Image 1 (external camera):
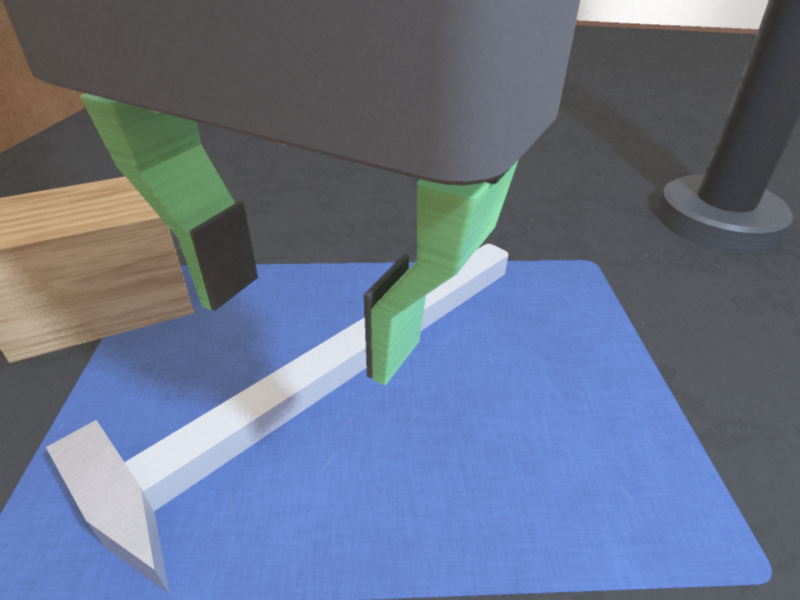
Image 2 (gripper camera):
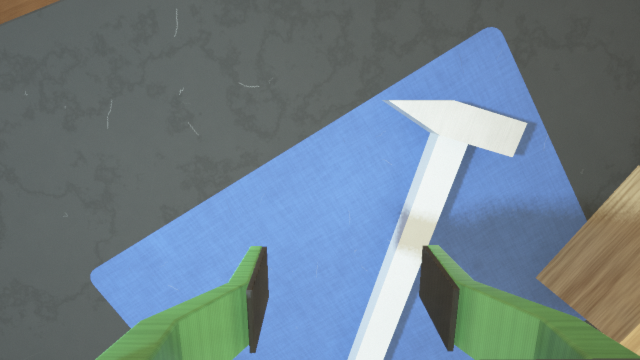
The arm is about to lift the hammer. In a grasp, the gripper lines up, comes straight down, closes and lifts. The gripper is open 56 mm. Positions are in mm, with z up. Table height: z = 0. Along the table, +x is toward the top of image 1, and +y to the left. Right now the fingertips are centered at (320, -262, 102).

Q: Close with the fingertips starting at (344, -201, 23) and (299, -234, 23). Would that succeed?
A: No
